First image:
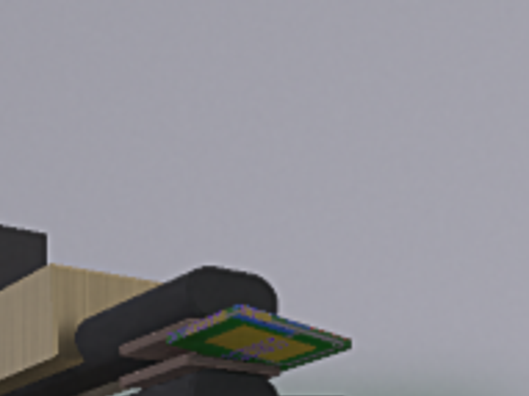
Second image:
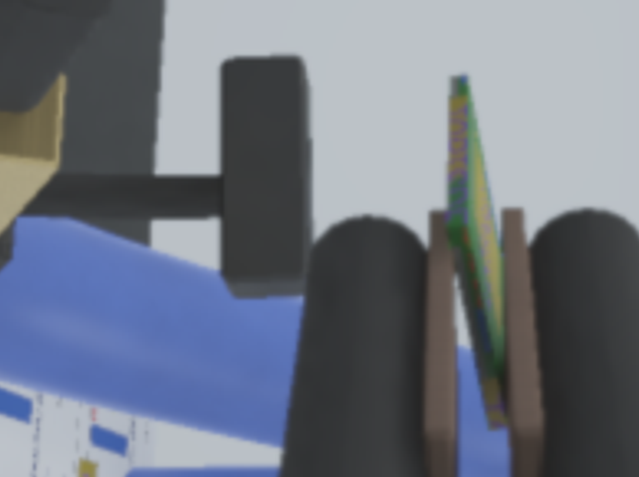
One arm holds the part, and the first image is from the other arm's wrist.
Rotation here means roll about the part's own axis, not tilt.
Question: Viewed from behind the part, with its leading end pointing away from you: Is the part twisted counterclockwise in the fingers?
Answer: Yes
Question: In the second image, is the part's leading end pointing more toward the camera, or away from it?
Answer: Away
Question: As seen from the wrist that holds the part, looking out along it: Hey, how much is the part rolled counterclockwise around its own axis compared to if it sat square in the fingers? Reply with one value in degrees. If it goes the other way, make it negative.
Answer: +8
